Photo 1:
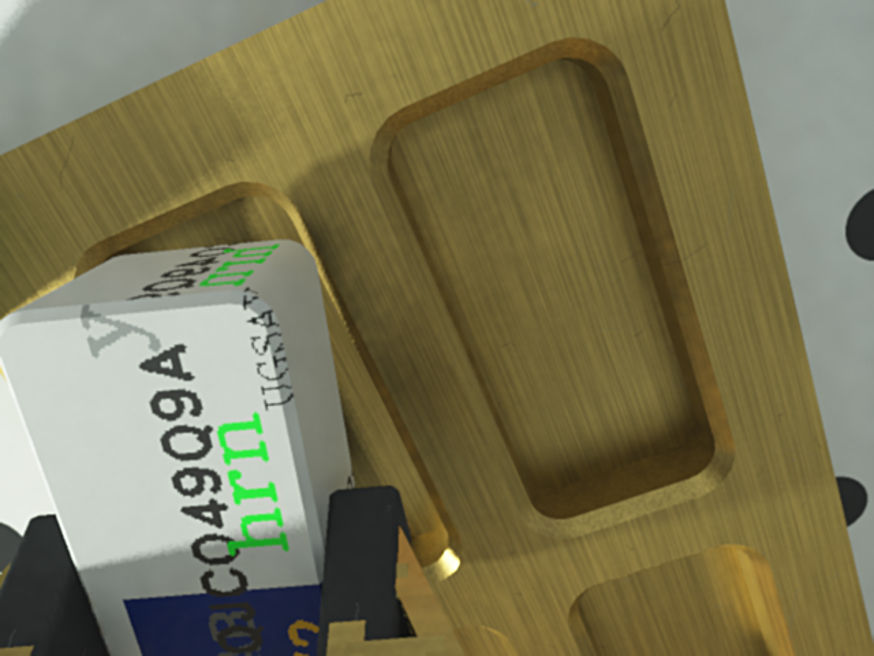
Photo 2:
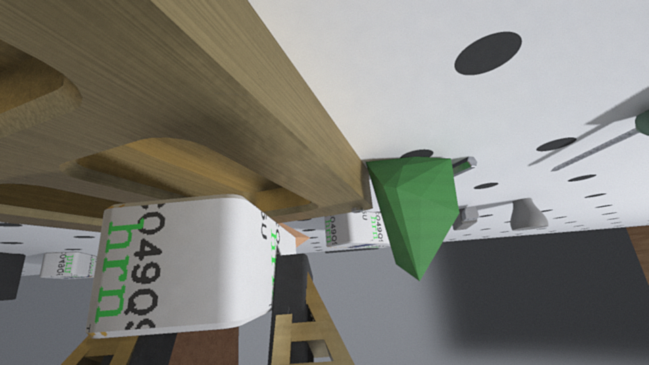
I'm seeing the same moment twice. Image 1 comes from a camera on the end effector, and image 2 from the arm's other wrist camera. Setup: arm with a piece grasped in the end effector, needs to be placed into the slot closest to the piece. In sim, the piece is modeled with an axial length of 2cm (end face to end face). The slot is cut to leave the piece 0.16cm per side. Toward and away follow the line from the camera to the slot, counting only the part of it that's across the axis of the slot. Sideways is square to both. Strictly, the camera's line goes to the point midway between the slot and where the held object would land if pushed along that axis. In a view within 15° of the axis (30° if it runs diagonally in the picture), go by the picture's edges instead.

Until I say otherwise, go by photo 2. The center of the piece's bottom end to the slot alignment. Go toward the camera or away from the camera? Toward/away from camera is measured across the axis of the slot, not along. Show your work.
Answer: Photo 2: leading end at [232, 226], slot at [226, 195]
Photo 1: leading end at [255, 468], slot at [284, 430]
Let g be the gap along the axis, d the offset away from photo 2's camera, and s the offset to the right in photo 2
s ≈ 1.5 mm
In photo 2 it looks 8.0 mm out along the axis: 0.96 g + 0.28 d = 8.0
In photo 1 it looks 5.7 mm out along the axis: 0.54 g - 0.83 d + 0.15 s = 5.7
Solving: g = 8.6 mm, d = -1.0 mm
So: away
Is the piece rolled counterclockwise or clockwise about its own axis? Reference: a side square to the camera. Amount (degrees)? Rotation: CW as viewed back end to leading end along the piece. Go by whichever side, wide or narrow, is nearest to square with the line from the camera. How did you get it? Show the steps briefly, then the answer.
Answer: Across its leading end, its midline runs from [188, 230] to [275, 222]
Square to the camera, that would run from [183, 227] to [276, 225]
So it's rolled about 21° counterclockwise
So: counterclockwise, 21°
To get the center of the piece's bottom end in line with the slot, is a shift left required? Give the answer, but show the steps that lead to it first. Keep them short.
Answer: Leading end at [232, 226], slot at [226, 195]
Gap along the axis ≈ 8.7 mm
Pushed straight in, it lands at [232, 194]
Its miss has a component of 5.9 px right
Scale that way ≈ 3.89 px/mm
Offset = 5.9 / 3.89 = 1.5 mm
So: yes
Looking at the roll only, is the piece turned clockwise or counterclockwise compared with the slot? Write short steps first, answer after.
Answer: Across its leading end, its midline runs from [188, 230] to [275, 222]
Matched to the slot, that would run from [196, 231] to [270, 220]
So it's rolled about 17° clockwise
So: clockwise
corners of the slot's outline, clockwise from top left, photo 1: [74, 270], [270, 185], [459, 564], [294, 619]
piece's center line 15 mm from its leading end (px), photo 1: [218, 547]
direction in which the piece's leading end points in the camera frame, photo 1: [0.00, -0.36, 0.93]
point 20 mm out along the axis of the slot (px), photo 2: [224, 272]
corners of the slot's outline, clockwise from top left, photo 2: [60, 171], [174, 138], [317, 208], [248, 219]
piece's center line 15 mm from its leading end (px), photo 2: [230, 287]
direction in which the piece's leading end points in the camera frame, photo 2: [-0.08, -0.95, 0.31]
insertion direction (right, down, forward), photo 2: [-0.08, -0.95, 0.31]
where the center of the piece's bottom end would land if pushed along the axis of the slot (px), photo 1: [272, 434]
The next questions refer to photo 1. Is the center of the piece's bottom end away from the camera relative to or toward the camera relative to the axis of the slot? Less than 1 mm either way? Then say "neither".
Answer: away
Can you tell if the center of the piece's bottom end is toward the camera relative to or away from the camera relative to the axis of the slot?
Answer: away
